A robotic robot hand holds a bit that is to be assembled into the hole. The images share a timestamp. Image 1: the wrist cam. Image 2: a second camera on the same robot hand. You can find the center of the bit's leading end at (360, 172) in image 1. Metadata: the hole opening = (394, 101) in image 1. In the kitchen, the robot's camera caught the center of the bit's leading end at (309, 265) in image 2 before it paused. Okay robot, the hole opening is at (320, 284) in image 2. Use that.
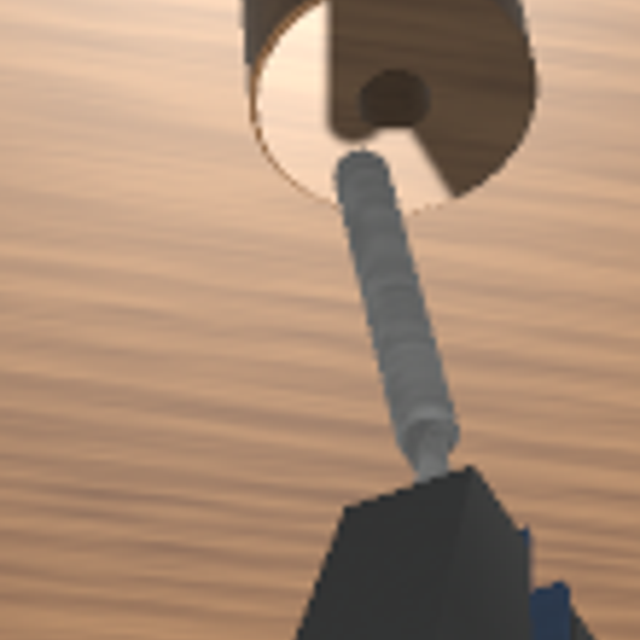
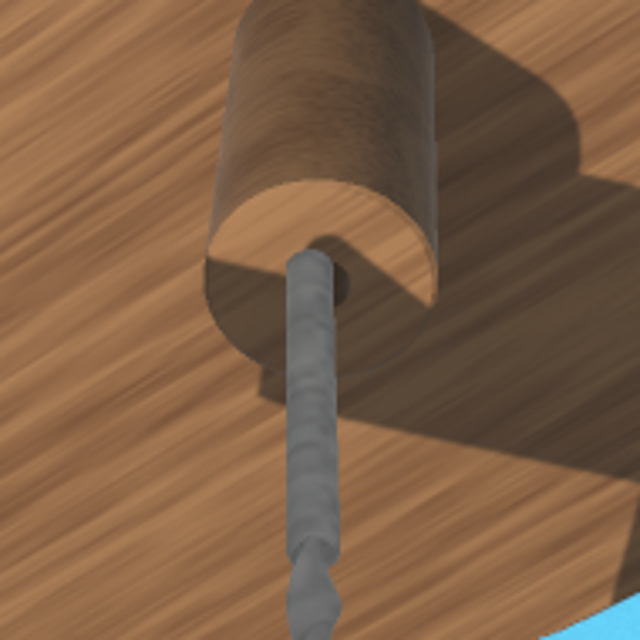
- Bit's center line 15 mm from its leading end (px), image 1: (398, 319)
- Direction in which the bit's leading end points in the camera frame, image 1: [-0.15, -0.60, 0.79]
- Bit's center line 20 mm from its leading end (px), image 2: (312, 483)
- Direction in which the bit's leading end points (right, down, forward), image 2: [-0.03, -0.48, 0.88]
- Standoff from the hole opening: 2.7 mm
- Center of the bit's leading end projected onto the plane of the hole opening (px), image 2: (310, 242)
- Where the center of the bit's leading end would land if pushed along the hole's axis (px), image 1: (356, 143)
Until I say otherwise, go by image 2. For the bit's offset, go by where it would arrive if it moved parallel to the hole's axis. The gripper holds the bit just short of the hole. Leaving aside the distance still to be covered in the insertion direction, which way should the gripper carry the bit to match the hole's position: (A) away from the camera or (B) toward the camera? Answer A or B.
A
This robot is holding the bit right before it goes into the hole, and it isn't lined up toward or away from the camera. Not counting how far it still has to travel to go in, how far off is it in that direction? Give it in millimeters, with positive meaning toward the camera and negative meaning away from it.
+3.3 mm
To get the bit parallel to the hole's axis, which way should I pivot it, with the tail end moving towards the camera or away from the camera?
Towards
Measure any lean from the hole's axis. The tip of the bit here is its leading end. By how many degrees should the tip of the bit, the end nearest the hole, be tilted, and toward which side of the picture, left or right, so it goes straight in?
2.9° to the right
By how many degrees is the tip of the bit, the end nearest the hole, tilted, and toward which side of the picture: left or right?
2.9° to the left
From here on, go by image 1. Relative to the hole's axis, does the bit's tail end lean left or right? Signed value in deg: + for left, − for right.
-3.6
